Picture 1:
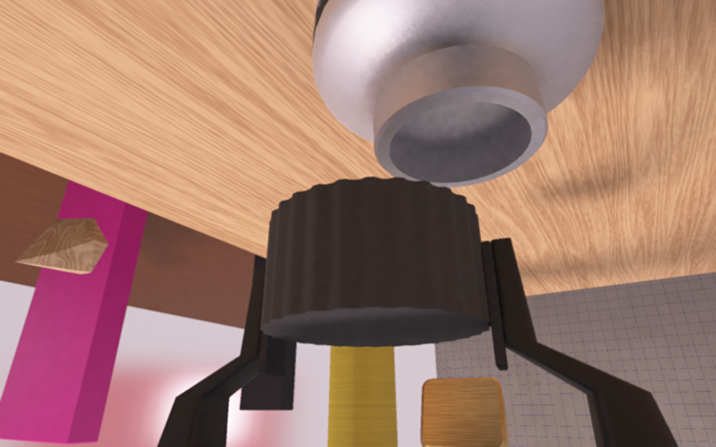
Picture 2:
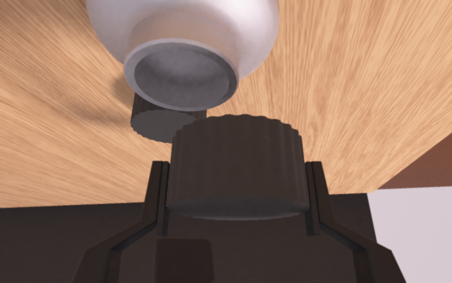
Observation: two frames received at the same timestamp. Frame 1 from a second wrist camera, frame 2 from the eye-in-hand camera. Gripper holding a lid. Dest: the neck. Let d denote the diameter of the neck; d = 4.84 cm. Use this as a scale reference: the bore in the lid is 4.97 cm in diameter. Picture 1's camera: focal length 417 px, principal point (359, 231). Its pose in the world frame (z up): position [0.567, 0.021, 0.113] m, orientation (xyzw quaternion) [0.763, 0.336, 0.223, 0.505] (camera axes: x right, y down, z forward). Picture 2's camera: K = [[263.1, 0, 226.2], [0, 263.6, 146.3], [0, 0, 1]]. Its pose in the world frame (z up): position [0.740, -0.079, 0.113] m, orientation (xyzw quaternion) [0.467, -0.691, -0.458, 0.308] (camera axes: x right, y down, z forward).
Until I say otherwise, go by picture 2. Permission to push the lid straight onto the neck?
No. Shift the lid 24 mm left and 7 mm to the near side. Then slide it straight on.
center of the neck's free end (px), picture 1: (458, 148)
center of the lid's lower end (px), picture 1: (373, 228)
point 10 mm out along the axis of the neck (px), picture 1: (461, 178)
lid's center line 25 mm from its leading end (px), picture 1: (375, 323)
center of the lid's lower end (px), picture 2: (236, 146)
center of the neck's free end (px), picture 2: (182, 83)
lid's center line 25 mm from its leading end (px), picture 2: (237, 205)
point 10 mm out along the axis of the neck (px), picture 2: (181, 103)
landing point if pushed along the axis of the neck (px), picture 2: (235, 95)
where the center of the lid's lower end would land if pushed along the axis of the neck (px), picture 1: (371, 147)
